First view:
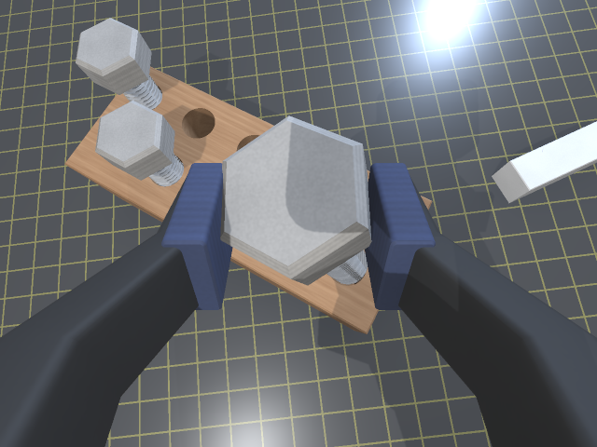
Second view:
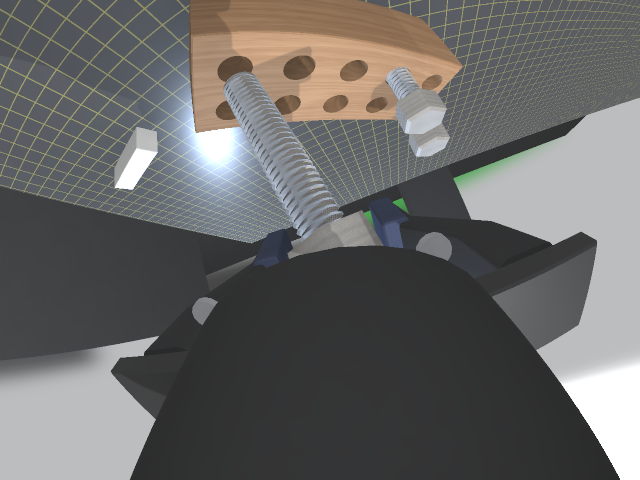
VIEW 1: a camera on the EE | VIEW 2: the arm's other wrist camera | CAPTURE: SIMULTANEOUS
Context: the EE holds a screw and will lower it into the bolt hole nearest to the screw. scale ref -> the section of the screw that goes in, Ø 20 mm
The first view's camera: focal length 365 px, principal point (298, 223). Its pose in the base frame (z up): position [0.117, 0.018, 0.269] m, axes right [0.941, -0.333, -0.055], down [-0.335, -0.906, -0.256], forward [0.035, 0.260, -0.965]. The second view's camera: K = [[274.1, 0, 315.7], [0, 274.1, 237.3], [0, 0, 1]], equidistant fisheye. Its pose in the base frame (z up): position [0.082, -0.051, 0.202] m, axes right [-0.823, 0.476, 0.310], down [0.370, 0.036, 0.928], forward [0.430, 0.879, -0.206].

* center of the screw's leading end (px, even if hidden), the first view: (347, 264)
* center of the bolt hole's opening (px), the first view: (347, 266)
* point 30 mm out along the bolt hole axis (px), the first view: (351, 256)
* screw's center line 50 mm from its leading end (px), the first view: (332, 245)
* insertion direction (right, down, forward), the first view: [0.05, 0.26, 0.96]
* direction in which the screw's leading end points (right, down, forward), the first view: [0.24, 0.24, 0.94]
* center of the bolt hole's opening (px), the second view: (235, 69)
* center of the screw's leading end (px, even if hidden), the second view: (240, 85)
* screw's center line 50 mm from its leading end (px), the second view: (277, 149)
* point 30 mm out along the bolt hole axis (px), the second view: (243, 104)
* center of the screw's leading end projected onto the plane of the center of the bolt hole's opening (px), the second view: (235, 67)
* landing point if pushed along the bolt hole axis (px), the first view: (345, 269)

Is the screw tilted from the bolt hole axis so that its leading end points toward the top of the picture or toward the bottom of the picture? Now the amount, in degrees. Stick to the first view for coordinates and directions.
0°

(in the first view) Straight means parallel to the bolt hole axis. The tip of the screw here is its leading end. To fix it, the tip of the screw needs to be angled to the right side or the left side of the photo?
It needs to be angled to the left side.

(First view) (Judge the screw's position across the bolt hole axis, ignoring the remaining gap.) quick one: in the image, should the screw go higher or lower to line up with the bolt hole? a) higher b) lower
a

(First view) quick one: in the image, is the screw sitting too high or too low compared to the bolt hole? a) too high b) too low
b
